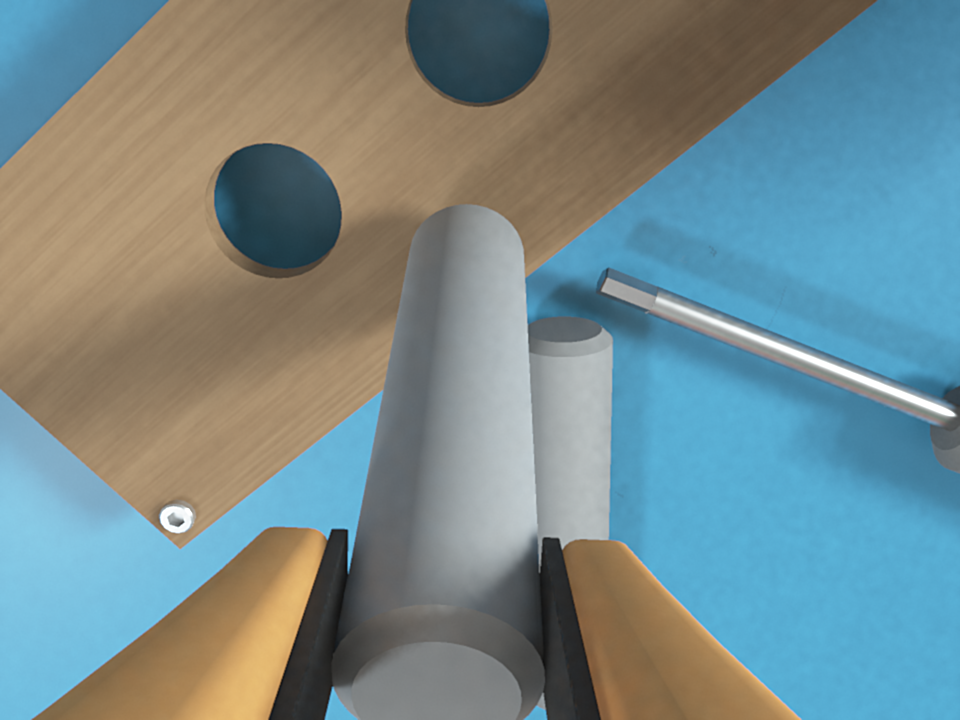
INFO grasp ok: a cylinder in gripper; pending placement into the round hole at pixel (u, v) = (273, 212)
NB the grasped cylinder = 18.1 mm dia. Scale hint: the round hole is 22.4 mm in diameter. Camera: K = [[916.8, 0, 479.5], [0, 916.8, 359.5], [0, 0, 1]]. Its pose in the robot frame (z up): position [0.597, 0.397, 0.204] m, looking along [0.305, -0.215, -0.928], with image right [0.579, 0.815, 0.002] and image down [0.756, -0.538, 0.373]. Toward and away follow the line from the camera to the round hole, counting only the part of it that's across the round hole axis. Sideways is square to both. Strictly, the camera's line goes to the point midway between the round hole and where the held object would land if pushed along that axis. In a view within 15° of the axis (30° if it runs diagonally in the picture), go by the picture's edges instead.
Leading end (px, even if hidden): [467, 252]
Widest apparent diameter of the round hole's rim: 142 px
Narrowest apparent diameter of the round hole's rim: 130 px
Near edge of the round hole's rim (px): [298, 150]
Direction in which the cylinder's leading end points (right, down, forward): [0.02, -0.54, 0.84]
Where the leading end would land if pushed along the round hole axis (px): [467, 243]

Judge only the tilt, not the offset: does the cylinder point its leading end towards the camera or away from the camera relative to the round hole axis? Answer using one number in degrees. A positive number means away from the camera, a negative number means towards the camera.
-10

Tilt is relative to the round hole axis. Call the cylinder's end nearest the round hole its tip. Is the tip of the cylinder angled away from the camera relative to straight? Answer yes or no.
no

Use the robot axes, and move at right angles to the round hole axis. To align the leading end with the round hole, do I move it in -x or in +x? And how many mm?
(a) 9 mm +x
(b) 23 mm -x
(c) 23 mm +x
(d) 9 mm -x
b

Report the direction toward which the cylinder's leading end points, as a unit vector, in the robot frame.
[-0.14, 0.12, -0.98]

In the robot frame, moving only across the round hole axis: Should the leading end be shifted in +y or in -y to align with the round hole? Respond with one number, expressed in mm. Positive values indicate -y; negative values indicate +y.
23

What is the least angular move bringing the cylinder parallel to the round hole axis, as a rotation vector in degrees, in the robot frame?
[-7, -8, 0]
